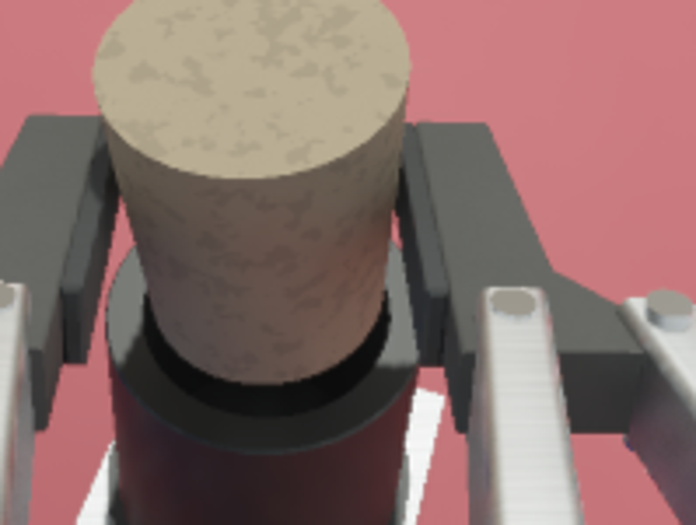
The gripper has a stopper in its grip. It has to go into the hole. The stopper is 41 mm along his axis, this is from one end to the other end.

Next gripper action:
Tilt the stopper's back end 4° to the right, pivoting on its leading end. Then guide it straight in.
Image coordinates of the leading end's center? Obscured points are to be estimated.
x=268, y=283
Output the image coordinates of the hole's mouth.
x=267, y=308
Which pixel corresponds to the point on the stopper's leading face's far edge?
x=272, y=196
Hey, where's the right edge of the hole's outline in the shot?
x=390, y=312
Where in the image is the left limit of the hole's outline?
x=142, y=303
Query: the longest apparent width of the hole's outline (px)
249 px
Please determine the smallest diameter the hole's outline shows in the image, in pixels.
204 px
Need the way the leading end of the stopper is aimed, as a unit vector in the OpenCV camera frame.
[0.00, 0.74, 0.68]
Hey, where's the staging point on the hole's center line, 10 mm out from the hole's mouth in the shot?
x=269, y=262
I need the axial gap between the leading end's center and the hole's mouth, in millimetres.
5.4 mm
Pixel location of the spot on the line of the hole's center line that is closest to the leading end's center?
x=268, y=283
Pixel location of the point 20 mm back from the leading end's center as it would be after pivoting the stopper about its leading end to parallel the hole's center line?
x=272, y=184
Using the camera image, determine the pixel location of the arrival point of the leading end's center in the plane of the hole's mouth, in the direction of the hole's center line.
x=267, y=308
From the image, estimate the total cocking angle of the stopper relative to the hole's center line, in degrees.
4°
